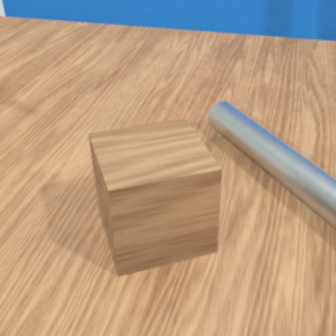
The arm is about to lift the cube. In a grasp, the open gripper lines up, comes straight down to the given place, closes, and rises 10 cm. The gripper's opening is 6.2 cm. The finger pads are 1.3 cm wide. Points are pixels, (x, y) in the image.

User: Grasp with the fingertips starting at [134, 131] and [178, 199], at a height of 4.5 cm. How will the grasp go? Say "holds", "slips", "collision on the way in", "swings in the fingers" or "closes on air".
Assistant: holds
